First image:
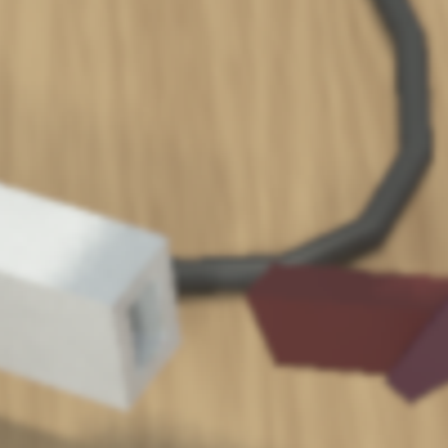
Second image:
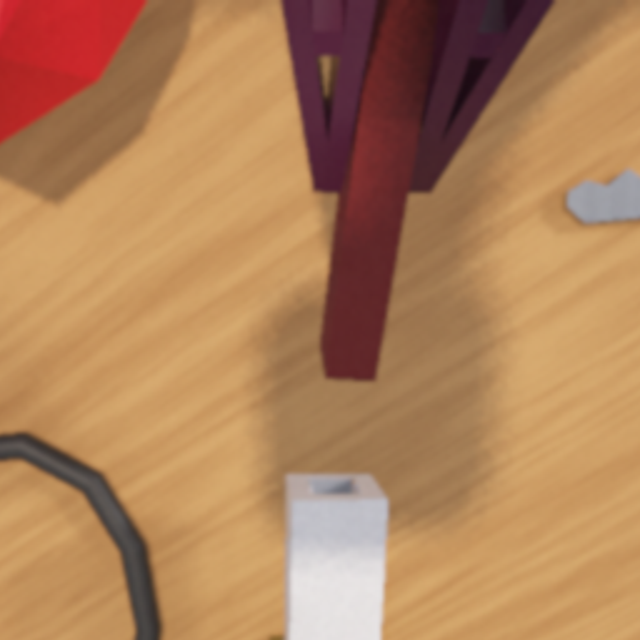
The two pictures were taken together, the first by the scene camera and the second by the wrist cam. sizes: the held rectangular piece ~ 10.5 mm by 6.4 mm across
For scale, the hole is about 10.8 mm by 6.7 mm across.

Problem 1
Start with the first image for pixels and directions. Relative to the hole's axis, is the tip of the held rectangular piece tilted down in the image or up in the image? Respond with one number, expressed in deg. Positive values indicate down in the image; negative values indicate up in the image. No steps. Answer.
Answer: 10

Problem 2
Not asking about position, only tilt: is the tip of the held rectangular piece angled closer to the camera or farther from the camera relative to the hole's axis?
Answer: farther

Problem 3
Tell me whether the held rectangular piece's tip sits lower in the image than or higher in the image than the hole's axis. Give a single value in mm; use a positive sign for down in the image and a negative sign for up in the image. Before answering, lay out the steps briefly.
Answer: Tip at (271, 314), hole at (147, 325)
Gap along the axis ≈ 18.0 mm
Pushed straight in, it lands at (139, 272)
Its miss has a component of 47.5 px up in the image
Scale that way ≈ 8.3 px/mm
Offset = 47.5 / 8.3 = 5.7 mm
Final answer: -5.7

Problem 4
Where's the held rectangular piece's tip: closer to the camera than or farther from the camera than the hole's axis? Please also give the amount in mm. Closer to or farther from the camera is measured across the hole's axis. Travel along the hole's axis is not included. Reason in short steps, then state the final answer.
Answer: The first image: tip at (271, 314), hole at (147, 325)
The second image: tip at (346, 364), hole at (333, 486)
Let g be the gap along the axis, d the offset away from the first image's camera, and s the offset downward in the first image
s ≈ -5.7 mm
In the first image it looks 13.5 mm out along the axis: 0.9 g + 0.43 d = 13.5
In the second image it looks 1.1 mm across the axis (right is positive): -0.75 d + 0.66 s = 1.1
Solving: g = 18.1 mm, d = -6.5 mm
Final answer: 6.5 mm closer
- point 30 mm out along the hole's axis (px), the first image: (365, 395)
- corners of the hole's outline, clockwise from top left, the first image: (156, 274), (165, 340), (138, 374), (128, 309)
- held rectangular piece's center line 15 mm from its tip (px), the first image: (371, 323)
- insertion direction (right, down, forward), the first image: [-0.90, -0.31, 0.31]
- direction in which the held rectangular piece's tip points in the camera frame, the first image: [-0.81, -0.13, 0.57]
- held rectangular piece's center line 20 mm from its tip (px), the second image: (370, 196)
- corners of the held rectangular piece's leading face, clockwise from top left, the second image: (319, 346), (366, 349), (375, 383), (324, 380)
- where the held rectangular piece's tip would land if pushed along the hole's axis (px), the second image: (341, 500)

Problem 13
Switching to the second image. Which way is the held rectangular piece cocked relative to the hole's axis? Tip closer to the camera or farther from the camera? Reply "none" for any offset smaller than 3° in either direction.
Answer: farther
